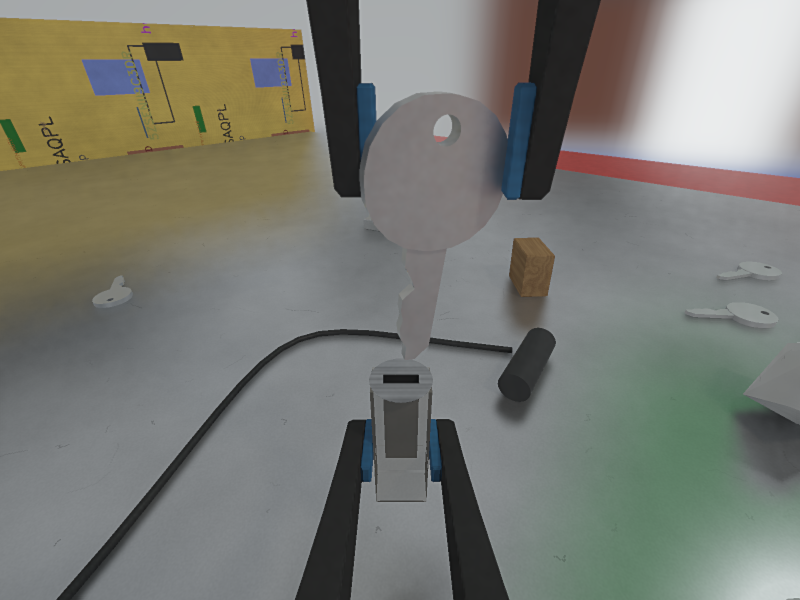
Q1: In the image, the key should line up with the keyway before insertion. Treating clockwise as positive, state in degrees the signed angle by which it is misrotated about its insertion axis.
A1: -16°
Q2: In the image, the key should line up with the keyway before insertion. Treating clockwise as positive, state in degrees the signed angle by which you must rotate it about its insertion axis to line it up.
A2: +16°
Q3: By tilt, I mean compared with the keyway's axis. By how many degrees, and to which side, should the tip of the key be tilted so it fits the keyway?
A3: 7° to the right
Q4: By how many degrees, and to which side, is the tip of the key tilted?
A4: 7° to the left
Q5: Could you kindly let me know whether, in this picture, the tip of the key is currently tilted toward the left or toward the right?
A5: The tip is tilted toward the left.
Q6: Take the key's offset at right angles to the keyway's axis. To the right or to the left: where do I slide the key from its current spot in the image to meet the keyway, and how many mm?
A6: To the left, 1.3 mm
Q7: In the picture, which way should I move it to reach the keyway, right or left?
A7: left
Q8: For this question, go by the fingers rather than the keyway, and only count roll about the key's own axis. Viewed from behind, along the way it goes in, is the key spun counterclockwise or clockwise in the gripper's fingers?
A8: counterclockwise
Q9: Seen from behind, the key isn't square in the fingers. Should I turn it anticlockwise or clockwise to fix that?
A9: clockwise
